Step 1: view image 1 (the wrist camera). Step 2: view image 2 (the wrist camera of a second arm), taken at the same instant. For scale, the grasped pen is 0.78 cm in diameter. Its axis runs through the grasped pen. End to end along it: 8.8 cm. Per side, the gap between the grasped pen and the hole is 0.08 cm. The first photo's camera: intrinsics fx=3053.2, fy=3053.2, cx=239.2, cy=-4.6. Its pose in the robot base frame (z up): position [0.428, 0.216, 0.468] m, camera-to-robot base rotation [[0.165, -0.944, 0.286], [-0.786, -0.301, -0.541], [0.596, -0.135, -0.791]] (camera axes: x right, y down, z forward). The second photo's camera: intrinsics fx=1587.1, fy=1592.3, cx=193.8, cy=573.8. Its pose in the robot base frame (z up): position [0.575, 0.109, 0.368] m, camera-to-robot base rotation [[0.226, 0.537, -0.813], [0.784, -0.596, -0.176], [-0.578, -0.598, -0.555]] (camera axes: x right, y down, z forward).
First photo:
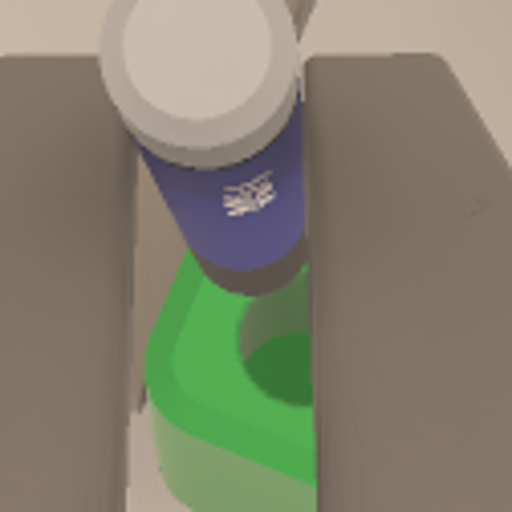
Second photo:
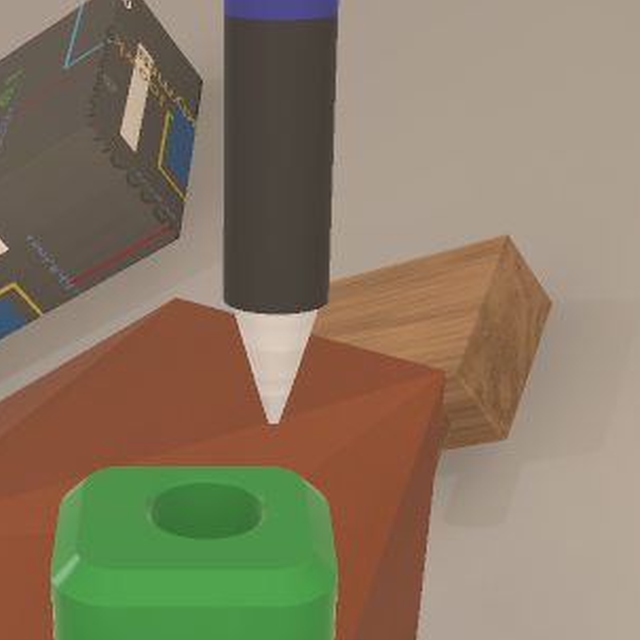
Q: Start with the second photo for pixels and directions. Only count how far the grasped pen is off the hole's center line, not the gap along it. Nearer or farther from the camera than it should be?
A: nearer
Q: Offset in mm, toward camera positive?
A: 2.6 mm
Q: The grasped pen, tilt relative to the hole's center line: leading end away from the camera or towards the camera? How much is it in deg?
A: 6 degrees towards
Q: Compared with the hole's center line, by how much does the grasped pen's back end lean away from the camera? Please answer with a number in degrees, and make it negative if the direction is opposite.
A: 6
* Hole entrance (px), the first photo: [306, 337]
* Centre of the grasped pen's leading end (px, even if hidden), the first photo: [255, 248]
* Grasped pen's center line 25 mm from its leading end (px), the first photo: [244, 210]
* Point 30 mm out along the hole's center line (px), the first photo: [319, 257]
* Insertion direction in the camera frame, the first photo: [-0.01, 0.27, 0.96]
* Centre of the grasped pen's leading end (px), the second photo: [273, 422]
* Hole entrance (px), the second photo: [206, 507]
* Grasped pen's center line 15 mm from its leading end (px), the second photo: [277, 227]
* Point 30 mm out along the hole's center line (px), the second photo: [208, 139]
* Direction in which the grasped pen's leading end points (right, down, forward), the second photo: [0.00, 0.90, 0.44]
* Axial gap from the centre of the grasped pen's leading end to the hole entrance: 9.1 mm
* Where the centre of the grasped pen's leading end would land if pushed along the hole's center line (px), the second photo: [270, 524]
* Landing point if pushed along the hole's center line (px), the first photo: [253, 273]
